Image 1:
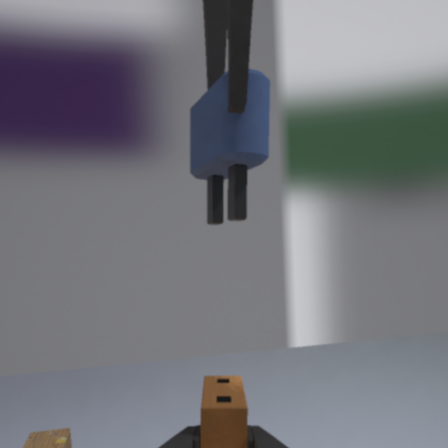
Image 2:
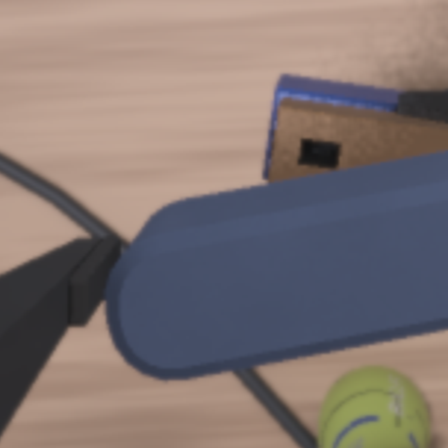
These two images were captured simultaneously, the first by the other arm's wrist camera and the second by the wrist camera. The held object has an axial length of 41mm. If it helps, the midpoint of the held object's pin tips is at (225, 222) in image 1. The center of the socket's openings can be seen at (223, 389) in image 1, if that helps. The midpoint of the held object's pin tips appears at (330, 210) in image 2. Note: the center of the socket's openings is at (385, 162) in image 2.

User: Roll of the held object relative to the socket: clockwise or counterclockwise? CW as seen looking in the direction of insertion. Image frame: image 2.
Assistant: counterclockwise

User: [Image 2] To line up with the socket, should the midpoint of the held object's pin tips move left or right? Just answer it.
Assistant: right

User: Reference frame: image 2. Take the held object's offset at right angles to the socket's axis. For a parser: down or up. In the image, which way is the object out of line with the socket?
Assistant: up

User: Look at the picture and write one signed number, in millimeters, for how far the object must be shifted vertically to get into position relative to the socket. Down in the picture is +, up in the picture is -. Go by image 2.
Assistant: +1 mm

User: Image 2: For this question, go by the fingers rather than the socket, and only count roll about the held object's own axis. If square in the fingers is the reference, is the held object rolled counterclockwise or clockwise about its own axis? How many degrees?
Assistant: 11 deg counterclockwise

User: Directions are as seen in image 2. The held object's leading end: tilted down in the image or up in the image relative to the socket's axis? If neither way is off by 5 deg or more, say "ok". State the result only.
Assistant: ok
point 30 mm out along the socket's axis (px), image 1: (224, 297)
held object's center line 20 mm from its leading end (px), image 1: (225, 159)
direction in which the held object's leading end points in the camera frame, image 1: [-0.02, 0.99, 0.12]
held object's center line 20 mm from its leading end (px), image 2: (329, 240)
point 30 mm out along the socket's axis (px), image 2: (391, 191)
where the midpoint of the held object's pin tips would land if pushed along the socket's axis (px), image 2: (331, 154)
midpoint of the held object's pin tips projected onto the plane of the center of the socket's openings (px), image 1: (223, 382)

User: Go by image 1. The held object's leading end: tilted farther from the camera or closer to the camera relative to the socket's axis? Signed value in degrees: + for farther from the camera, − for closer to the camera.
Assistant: 0
